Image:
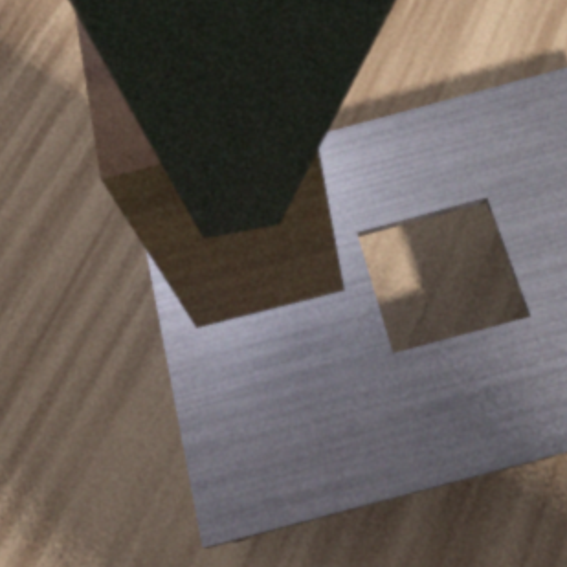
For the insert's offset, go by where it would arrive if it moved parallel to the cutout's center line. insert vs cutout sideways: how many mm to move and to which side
33.4 mm, right
